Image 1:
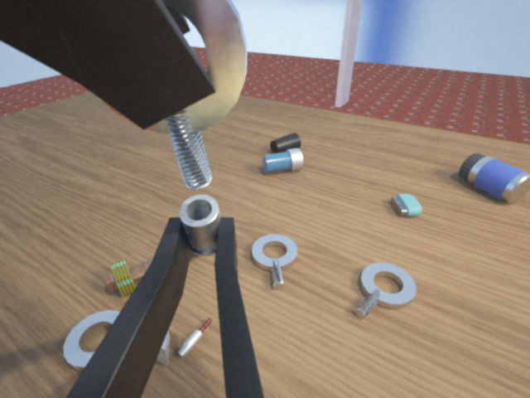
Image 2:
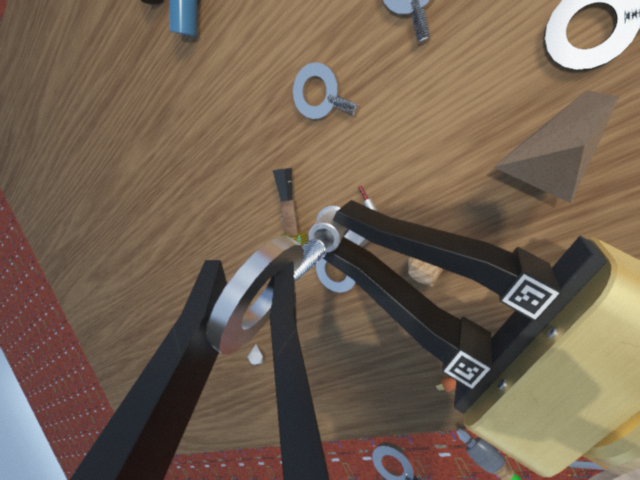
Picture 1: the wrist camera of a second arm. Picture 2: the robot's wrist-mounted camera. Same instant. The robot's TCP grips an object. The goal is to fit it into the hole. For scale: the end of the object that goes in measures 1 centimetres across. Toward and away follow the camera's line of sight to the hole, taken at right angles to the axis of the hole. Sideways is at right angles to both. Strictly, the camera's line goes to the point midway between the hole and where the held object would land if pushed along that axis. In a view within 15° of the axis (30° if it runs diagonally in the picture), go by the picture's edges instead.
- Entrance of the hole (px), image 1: [198, 209]
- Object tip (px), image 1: [198, 181]
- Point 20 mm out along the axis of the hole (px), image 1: [189, 177]
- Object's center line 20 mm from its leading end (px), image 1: [184, 131]
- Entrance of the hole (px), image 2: [323, 238]
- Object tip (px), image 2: [316, 248]
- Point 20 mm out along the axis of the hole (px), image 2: [312, 256]
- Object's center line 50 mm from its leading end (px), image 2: [245, 304]
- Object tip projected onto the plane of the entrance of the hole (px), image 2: [326, 233]
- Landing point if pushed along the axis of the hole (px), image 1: [206, 209]
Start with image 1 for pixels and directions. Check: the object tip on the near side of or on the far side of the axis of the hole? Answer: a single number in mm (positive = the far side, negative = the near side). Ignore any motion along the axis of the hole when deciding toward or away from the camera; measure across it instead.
-1.0
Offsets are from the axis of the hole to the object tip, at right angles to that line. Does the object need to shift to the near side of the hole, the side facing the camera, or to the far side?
far
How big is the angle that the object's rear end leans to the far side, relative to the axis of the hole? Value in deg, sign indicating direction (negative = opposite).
13
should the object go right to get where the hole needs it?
no
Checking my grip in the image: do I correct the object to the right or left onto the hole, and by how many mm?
Left, 2.8 mm
